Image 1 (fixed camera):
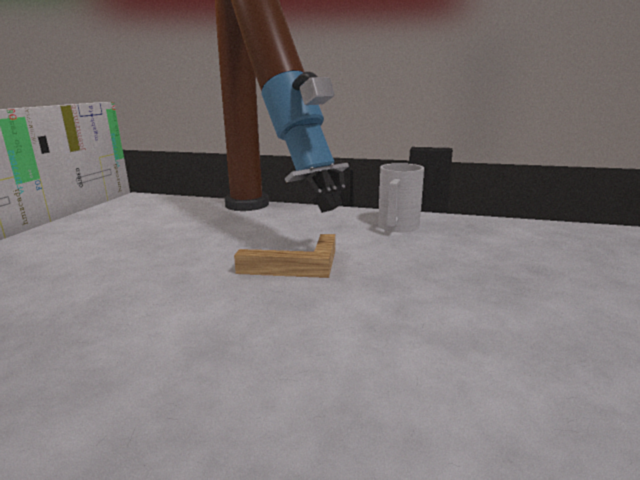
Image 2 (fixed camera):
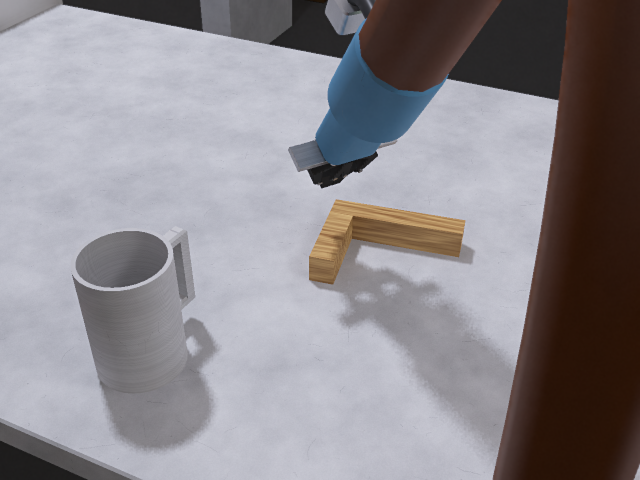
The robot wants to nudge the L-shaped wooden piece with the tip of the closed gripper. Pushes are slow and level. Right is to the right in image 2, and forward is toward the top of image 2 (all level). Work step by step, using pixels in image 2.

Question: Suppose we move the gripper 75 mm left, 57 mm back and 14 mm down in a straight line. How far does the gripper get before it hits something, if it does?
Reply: Path of the gripper's tip: [325, 174] to [236, 223]
Height above the table: 82 mm to 68 mm
Nothing is in the way.
Answer: All the way
